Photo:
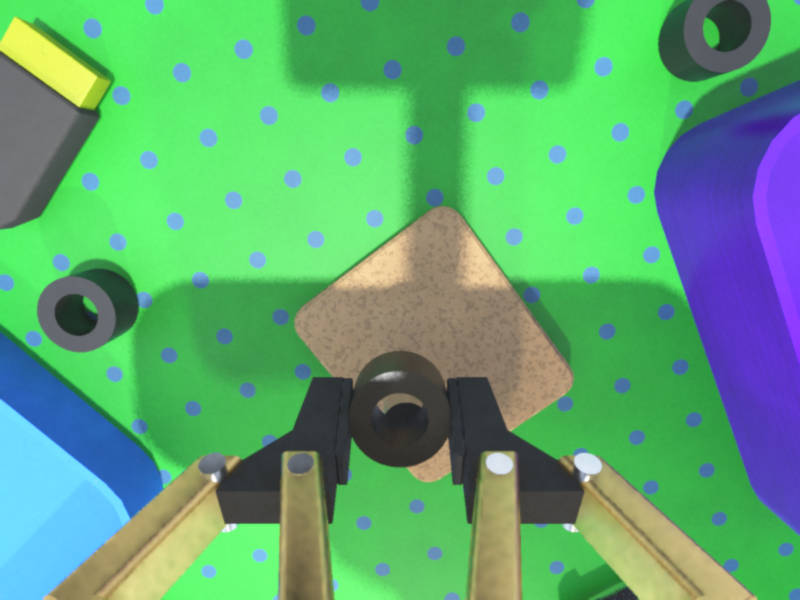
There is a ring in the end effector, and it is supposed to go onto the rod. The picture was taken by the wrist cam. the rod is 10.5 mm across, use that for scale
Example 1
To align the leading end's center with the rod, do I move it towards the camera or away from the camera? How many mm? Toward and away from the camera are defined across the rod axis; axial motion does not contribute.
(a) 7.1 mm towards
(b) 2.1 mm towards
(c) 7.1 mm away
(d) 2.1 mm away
c

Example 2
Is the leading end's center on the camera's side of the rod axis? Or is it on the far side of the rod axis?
Camera's side

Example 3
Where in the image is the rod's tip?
(406, 424)

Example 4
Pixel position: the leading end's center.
(399, 394)

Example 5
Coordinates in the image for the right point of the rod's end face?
(429, 424)

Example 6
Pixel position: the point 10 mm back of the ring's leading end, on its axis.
(399, 413)

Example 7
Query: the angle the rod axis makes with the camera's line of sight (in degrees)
25

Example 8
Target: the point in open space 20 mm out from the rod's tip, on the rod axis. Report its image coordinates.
(407, 470)

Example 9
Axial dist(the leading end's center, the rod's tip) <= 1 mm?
Yes

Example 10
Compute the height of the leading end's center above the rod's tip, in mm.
0.2

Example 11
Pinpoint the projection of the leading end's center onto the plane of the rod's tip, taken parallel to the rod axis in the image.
(399, 394)

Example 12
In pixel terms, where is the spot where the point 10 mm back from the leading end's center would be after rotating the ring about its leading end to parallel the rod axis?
(399, 413)

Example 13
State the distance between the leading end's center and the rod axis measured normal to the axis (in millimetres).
7.2
